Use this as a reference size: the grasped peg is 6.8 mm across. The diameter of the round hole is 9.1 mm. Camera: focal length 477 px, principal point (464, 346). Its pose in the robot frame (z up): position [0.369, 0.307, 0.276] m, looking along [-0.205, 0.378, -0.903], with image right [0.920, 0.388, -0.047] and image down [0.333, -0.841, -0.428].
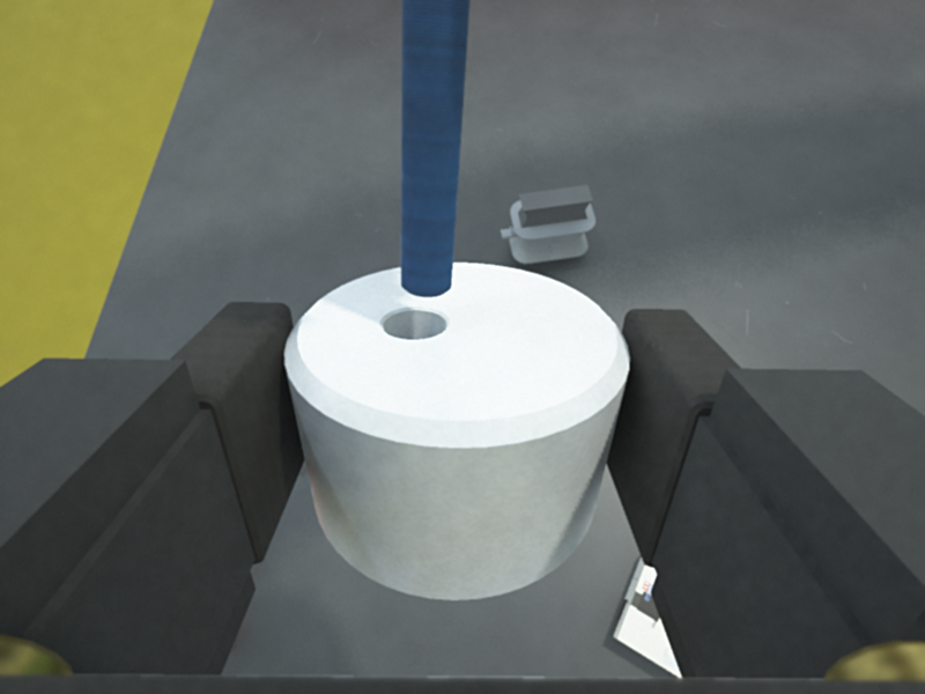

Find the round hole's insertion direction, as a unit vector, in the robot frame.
[0.16, -0.53, -0.83]
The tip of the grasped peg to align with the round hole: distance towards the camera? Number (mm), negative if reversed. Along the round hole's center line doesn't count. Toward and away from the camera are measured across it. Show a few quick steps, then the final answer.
Tip at (426, 288), round hole at (415, 322)
Gap along the axis ≈ 5.7 mm
Pushed straight in, it lands at (427, 326)
Its miss has a component of 4.5 px towards the camera
Scale that way ≈ 3.43 px/mm
Offset = 4.5 / 3.43 = 1.3 mm
=> -1.3
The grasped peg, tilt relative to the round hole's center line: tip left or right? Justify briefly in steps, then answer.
Tip at (426, 288)
20 mm back along its center line: (431, 124)
If it were straight, that would be at (422, 123)
The difference has a component of 9.4 px right
At about 9.01 px/mm, that's 9.4 / 9.01 = 1.0 mm
Its back end leans asin(1.0 / 20) = 3° that way, so its tip points left
=> Left
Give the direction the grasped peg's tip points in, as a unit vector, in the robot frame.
[0.11, -0.55, -0.83]
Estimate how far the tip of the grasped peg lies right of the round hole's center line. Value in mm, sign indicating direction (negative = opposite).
1.7
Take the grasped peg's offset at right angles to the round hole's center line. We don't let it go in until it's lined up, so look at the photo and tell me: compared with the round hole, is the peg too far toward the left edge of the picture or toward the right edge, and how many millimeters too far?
Toward the right edge, 1.7 mm
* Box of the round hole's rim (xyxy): [382, 307, 447, 338]
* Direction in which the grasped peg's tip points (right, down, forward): [-0.07, 0.85, 0.52]
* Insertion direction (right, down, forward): [-0.02, 0.85, 0.52]
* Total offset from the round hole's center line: 2.1 mm
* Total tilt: 3 degrees
